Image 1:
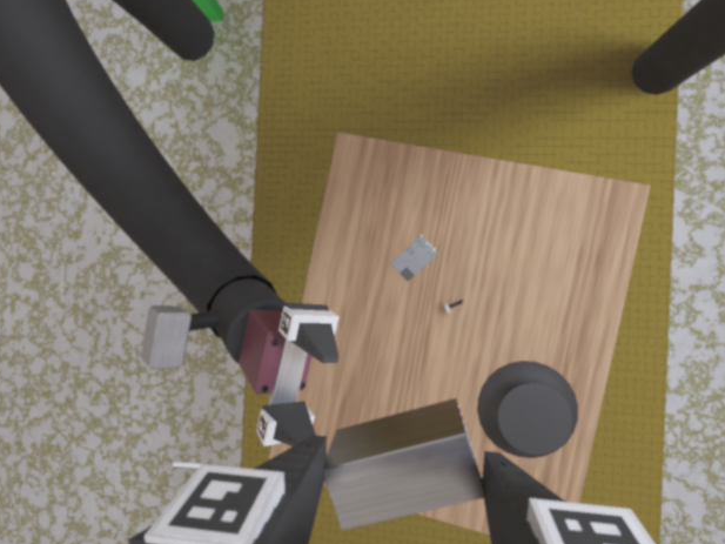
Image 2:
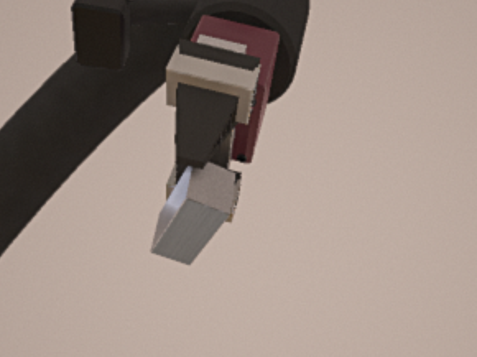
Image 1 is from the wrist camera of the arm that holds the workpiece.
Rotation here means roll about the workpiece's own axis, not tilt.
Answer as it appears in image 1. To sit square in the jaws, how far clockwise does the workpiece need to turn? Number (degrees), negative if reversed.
20

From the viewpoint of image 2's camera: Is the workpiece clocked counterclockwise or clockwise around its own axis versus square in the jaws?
clockwise

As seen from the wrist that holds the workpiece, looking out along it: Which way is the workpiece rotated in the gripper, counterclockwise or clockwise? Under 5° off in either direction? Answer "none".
counterclockwise
